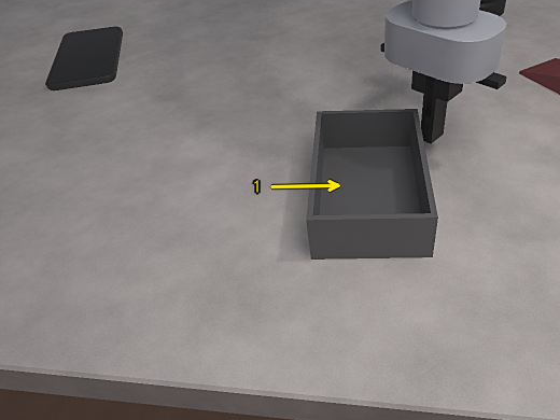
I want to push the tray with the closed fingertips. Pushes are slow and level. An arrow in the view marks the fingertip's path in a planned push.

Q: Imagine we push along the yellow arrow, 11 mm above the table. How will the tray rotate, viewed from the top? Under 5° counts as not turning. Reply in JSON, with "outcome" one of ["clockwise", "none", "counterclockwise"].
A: {"outcome": "none"}
